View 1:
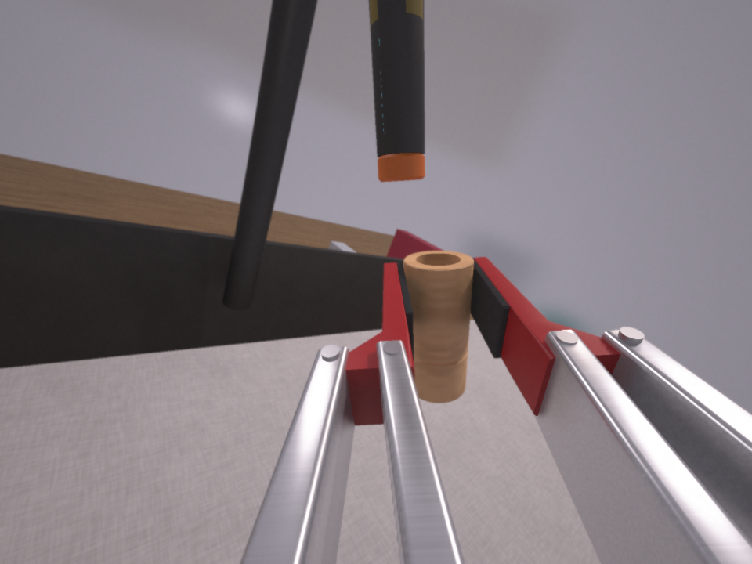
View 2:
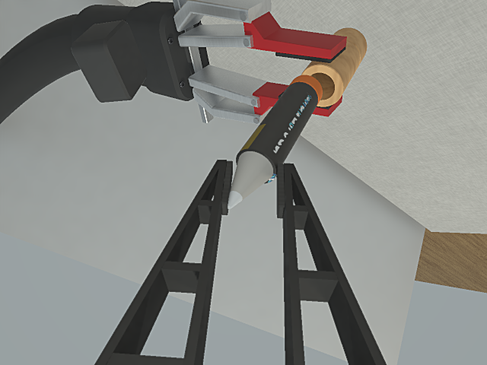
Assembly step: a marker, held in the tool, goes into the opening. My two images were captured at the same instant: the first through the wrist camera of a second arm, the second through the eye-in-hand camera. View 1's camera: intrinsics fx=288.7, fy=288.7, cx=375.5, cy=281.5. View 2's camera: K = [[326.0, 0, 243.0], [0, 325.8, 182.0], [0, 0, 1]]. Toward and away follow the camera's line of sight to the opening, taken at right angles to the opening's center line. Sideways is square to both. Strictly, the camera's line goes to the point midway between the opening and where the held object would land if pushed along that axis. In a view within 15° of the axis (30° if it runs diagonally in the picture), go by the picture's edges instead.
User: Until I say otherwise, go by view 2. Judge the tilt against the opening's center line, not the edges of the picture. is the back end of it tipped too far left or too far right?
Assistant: right
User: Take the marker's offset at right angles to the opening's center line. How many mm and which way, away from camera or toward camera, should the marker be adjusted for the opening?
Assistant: 12.6 mm away from the camera.
